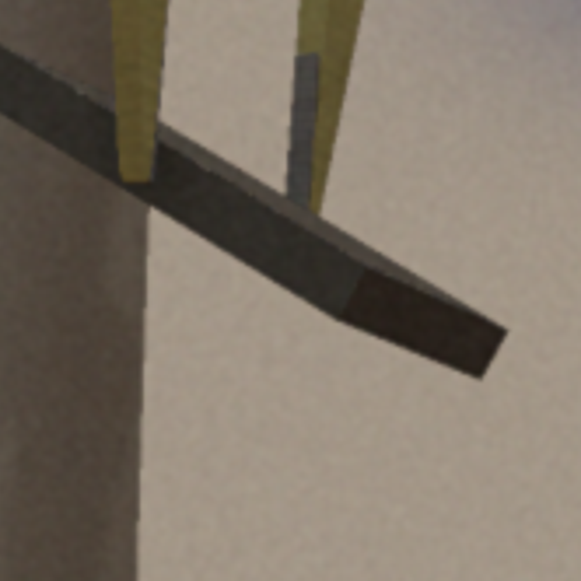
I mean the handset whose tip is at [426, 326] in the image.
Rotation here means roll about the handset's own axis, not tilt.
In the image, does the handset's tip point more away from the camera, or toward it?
toward
